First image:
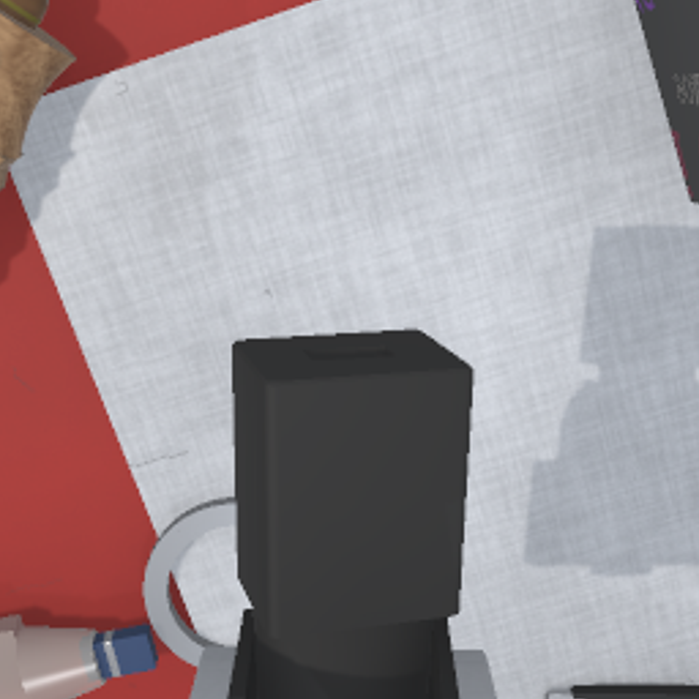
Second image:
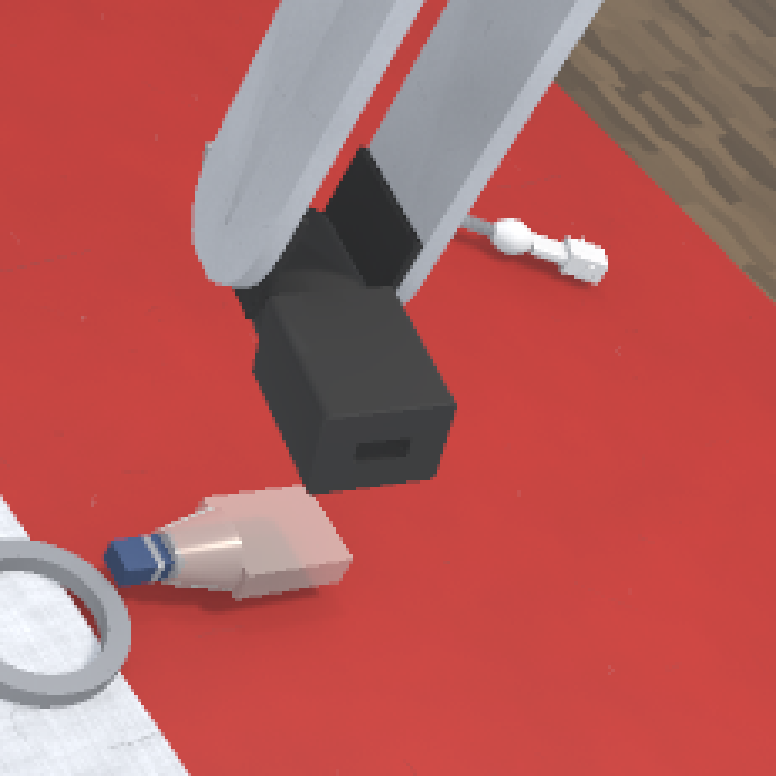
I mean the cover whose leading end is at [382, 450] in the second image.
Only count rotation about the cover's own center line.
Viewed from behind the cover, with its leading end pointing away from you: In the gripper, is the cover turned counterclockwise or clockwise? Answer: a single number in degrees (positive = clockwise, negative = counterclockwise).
17
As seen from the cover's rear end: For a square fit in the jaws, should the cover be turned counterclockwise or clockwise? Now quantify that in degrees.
Counterclockwise, 17°
